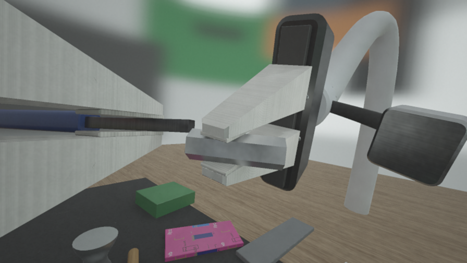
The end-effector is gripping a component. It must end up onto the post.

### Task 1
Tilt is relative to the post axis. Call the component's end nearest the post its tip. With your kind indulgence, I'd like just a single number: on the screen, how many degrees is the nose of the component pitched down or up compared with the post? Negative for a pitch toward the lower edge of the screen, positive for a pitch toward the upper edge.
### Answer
+3°
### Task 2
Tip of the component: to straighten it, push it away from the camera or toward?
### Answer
Away
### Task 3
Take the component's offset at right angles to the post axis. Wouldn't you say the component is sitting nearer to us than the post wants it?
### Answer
Yes
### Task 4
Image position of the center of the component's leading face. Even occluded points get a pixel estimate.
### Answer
(190, 143)
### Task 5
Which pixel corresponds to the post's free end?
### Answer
(191, 126)
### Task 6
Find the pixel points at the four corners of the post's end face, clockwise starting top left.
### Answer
(188, 119), (195, 120), (194, 133), (188, 132)
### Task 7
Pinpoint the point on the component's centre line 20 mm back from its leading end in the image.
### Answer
(232, 148)
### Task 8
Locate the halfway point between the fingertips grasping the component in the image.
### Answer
(212, 153)
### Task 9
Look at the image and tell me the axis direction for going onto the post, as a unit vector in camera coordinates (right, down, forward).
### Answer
[-0.97, -0.04, 0.23]
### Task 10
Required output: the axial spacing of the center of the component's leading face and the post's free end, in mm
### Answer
1 mm
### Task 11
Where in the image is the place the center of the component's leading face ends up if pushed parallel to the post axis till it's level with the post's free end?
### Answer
(188, 143)
